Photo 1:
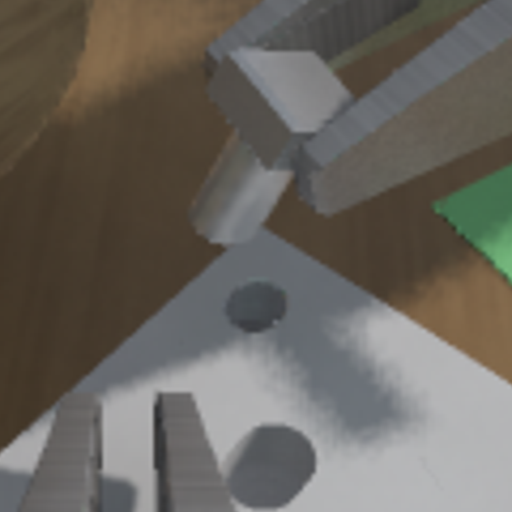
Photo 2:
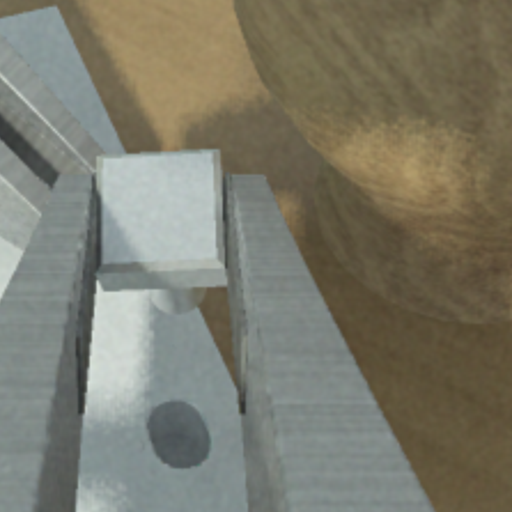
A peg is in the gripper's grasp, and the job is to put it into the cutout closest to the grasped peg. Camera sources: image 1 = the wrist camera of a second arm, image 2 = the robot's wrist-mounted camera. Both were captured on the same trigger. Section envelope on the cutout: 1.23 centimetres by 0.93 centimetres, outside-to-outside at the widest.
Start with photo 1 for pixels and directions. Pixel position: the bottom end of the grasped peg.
(220,224)
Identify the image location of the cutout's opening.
(255,305)
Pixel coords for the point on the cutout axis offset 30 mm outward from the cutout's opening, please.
(283,182)
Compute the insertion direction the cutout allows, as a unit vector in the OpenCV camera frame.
[-0.05, 0.64, 0.76]
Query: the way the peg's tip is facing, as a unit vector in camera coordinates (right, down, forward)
[-0.37, 0.65, 0.67]
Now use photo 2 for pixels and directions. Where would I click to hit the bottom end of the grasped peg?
(177,277)
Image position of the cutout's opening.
(178,432)
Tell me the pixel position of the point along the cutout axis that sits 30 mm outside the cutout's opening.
(180,325)
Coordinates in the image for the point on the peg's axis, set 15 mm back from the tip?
(168,243)
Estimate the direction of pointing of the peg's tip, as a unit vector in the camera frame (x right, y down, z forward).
[0.10, 0.48, 0.87]
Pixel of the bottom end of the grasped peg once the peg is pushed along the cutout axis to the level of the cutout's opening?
(176,370)
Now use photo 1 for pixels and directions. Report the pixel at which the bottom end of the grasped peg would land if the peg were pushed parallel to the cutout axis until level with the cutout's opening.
(202,329)
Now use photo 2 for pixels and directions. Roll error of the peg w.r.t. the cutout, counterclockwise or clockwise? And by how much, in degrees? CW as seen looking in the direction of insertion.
20° clockwise
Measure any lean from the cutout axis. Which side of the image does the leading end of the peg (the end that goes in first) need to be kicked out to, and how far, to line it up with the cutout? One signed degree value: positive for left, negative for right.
5°
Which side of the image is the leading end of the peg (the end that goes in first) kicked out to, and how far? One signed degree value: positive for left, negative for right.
-5°
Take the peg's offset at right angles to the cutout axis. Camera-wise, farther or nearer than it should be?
Farther
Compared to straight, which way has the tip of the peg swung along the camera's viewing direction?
Away from the camera
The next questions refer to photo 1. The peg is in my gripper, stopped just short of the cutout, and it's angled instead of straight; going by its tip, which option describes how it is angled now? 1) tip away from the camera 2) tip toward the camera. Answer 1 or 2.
2
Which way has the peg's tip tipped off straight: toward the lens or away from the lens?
Toward the lens, by 8°.
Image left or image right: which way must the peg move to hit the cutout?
Image right
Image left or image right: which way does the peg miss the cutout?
Image left
